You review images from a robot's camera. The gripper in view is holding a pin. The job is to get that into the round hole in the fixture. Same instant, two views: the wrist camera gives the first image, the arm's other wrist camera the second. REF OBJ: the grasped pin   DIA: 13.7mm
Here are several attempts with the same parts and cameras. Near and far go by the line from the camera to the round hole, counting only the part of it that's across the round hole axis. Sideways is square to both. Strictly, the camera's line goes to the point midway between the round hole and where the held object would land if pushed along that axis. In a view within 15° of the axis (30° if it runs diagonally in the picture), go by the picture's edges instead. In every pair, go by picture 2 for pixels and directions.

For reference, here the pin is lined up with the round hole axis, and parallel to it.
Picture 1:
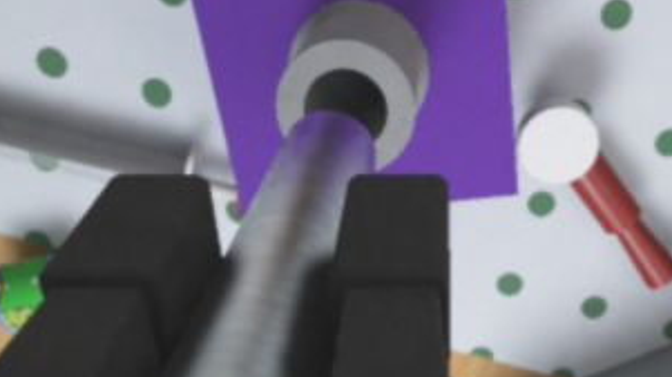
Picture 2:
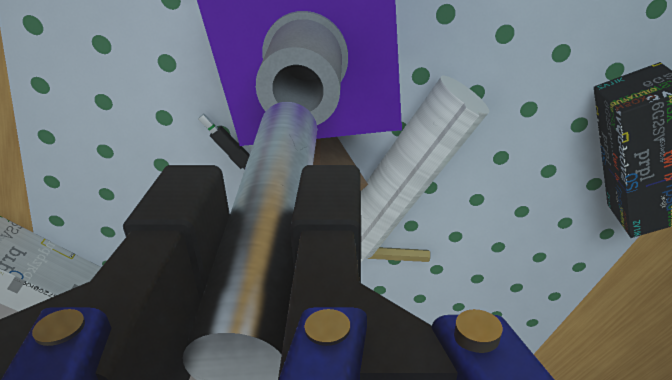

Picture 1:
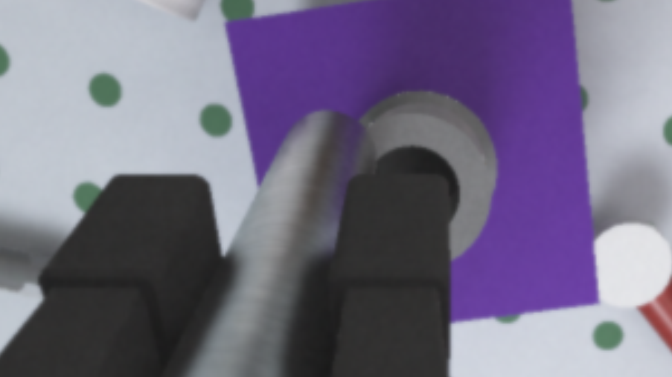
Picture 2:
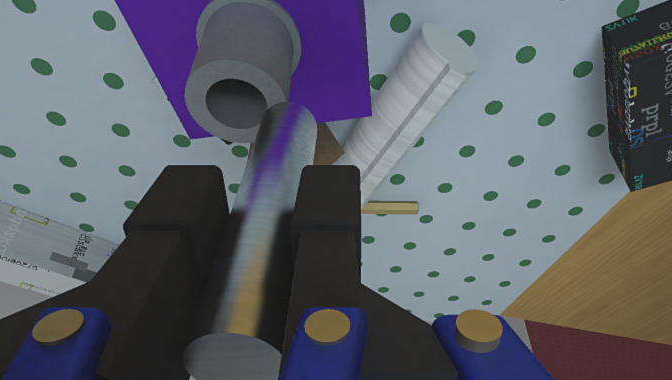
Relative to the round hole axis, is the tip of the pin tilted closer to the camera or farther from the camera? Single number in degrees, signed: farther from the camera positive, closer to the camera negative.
+12
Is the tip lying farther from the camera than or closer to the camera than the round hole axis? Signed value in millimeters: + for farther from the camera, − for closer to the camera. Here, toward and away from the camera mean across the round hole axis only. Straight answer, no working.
+2.4
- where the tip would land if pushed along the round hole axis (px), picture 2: (289, 123)

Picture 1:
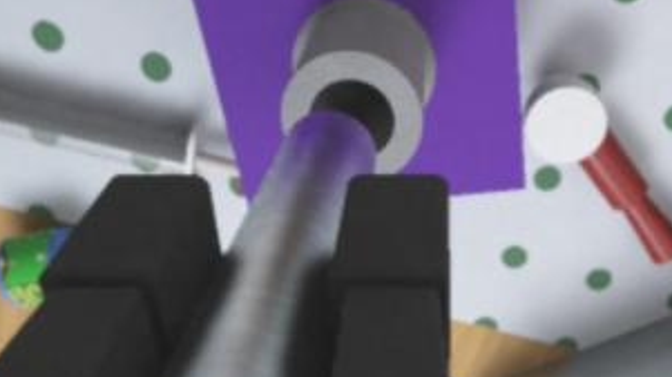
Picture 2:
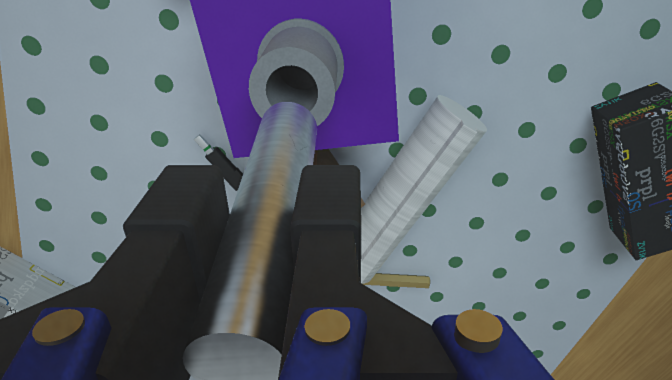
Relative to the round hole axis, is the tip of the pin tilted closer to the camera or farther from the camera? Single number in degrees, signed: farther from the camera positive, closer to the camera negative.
-5
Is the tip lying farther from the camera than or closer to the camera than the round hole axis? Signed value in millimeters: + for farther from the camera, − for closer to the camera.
+1.9
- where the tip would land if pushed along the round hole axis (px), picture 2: (297, 100)

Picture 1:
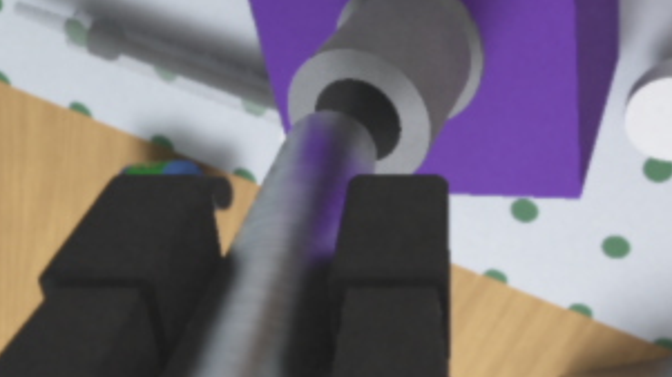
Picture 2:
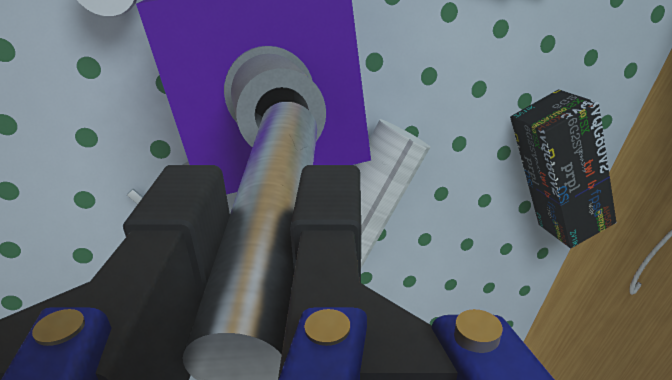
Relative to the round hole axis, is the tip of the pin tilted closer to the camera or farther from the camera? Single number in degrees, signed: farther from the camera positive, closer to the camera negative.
-3
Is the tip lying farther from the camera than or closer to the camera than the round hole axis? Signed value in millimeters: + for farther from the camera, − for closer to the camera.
+0.3
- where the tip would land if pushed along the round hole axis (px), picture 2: (282, 116)
